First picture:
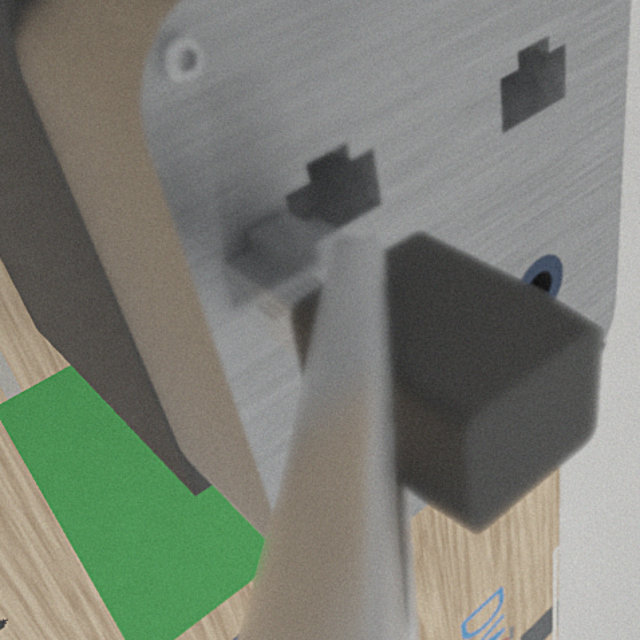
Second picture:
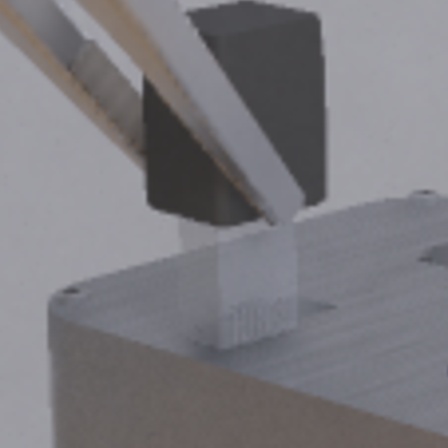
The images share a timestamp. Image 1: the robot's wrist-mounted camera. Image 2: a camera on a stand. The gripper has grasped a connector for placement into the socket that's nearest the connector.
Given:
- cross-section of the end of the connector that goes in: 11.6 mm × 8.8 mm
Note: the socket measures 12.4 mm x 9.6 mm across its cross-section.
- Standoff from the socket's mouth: 0.2 mm
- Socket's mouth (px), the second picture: (278, 312)

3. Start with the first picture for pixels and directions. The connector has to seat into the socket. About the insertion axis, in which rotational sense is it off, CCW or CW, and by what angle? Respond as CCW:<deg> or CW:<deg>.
CW:2
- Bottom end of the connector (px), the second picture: (240, 334)
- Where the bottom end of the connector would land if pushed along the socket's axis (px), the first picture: (275, 264)
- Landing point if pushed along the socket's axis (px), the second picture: (240, 335)
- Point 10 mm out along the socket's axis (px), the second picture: (276, 228)
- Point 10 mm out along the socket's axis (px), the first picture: (396, 231)
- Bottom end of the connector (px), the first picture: (276, 264)
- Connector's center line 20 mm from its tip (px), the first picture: (400, 343)
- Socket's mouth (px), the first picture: (336, 200)
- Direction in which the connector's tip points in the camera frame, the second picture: [0.02, 0.99, 0.16]
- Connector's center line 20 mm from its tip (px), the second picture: (236, 161)

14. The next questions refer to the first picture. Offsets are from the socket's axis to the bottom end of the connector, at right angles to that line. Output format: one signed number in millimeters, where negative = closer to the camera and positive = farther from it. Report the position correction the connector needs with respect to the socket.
3.2

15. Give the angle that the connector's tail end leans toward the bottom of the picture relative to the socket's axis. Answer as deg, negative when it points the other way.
0
